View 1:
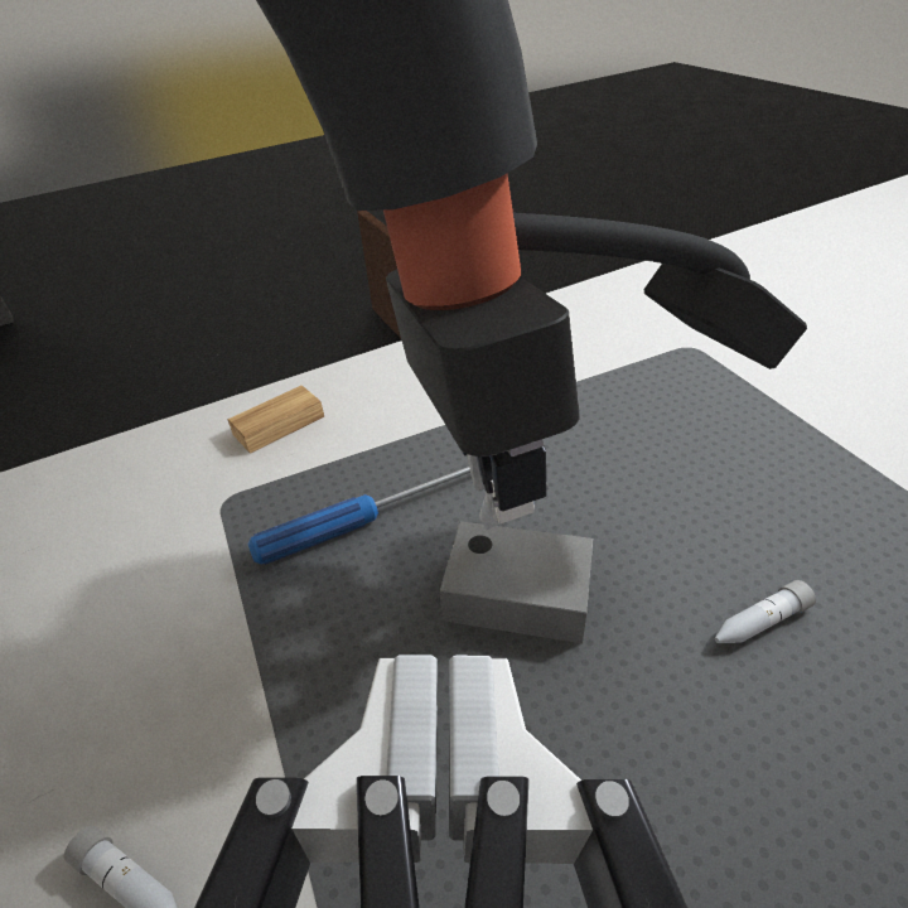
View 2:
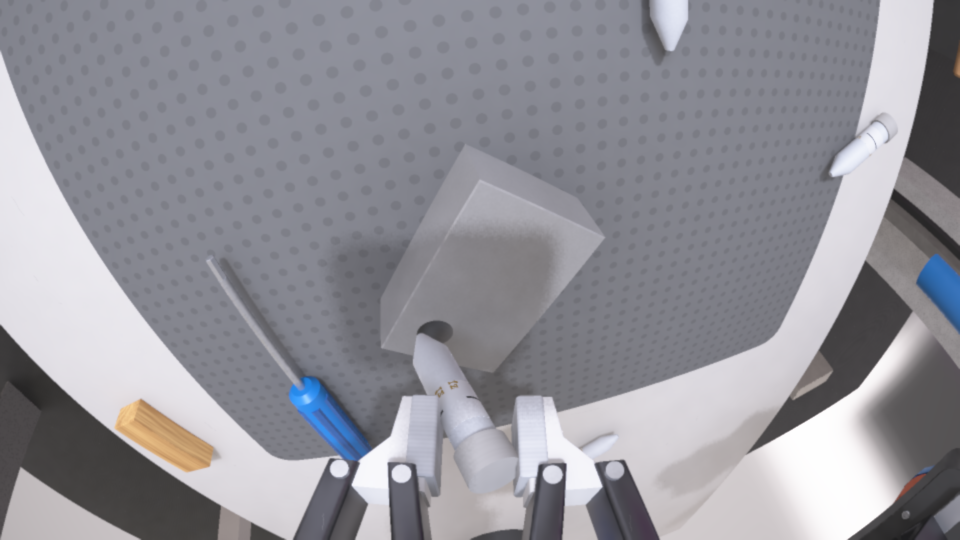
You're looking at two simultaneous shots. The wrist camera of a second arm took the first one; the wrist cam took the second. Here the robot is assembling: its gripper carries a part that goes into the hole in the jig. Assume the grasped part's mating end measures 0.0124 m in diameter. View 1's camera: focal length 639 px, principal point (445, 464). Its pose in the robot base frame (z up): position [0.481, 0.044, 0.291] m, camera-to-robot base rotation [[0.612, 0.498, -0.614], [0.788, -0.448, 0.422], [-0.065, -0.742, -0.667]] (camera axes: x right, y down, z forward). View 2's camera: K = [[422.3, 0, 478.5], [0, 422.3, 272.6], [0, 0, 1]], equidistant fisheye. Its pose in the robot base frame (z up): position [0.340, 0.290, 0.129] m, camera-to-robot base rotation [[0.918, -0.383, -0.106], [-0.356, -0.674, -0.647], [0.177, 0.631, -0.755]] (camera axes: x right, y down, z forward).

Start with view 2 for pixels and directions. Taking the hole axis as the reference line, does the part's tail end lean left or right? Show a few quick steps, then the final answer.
Tip at (420, 337)
50 mm back along its center line: (482, 452)
If it were straight, that would be at (438, 474)
The difference has a component of 47.1 px right
At about 3.85 px/mm, that's 47.1 / 3.85 = 12.2 mm
Its tail end leans asin(12.2 / 50) = 14° that way, so its tip points left
Answer: right
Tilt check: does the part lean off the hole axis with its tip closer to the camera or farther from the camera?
farther
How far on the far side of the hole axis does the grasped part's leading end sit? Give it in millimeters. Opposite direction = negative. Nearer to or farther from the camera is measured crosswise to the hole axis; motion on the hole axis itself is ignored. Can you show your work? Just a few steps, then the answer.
View 2: tip at (420, 337), hole at (435, 333)
View 1: tip at (487, 527), hole at (480, 544)
Let g be the gap along the axis, d the offset away from view 2's camera, and s the offset to the right in view 2
s ≈ -5.1 mm
In view 2 it looks 0.6 mm out along the axis: 0.74 g + 0.67 d + 0.02 s = 0.6
In view 1 it looks 4.3 mm across the axis (right is positive): -0.96 d + 0.29 s = 4.3
Solving: g = 6.4 mm, d = -6.0 mm
Answer: -6.0
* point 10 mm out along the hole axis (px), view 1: (479, 531)
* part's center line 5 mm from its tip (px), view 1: (488, 522)
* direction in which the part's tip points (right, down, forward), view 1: [-0.12, 0.59, 0.80]
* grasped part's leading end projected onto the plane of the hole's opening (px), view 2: (419, 323)
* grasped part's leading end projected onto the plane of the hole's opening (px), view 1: (487, 534)
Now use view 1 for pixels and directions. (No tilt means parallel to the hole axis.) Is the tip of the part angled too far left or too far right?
Too far left
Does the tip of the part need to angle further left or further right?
Further right
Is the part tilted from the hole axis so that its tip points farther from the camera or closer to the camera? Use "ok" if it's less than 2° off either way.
farther
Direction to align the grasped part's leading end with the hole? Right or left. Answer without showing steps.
left
